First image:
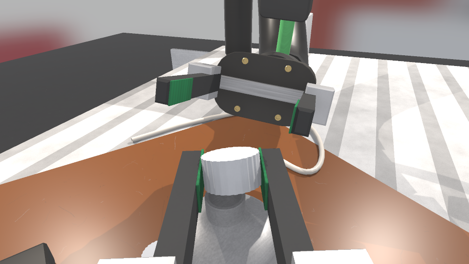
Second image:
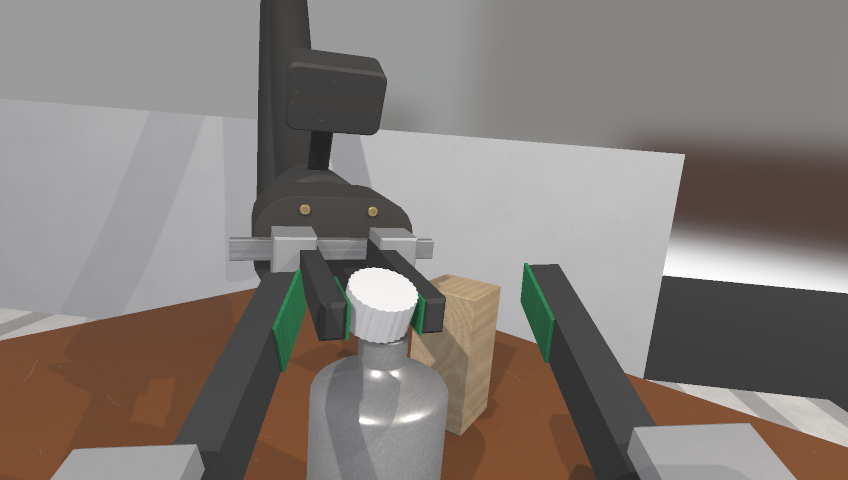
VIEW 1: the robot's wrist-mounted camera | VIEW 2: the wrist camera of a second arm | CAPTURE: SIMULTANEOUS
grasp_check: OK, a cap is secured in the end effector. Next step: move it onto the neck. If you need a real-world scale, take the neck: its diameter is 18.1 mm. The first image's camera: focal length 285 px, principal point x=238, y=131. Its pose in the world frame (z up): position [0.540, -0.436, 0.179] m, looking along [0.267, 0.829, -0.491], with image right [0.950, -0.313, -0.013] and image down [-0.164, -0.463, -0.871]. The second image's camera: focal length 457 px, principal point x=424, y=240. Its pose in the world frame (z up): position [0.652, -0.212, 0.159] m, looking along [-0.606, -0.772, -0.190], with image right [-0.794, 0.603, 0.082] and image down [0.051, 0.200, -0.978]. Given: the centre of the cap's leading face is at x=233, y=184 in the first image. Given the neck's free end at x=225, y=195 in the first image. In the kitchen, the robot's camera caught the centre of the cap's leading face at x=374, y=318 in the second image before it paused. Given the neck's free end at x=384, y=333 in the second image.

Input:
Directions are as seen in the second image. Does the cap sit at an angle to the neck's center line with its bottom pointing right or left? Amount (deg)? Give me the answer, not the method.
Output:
Left, 10°
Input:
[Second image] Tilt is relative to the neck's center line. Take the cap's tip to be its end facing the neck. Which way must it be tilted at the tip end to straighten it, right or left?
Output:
right
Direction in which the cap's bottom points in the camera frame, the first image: [0.10, 0.98, 0.16]
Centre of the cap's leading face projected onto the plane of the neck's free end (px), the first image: x=233, y=194
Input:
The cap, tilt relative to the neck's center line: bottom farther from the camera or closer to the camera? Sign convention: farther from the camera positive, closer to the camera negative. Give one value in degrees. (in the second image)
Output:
18
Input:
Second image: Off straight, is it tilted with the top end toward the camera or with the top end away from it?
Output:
Top toward
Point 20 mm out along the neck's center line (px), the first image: x=223, y=157
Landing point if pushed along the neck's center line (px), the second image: x=373, y=334
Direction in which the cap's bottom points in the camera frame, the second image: [-0.27, 0.84, 0.47]
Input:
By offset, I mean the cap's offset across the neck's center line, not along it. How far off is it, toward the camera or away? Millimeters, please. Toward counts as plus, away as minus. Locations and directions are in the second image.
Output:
+1 mm
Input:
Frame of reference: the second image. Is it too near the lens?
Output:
Yes
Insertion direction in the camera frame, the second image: [-0.08, 0.98, 0.19]
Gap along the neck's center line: 0.6 cm
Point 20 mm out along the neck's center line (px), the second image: x=387, y=281
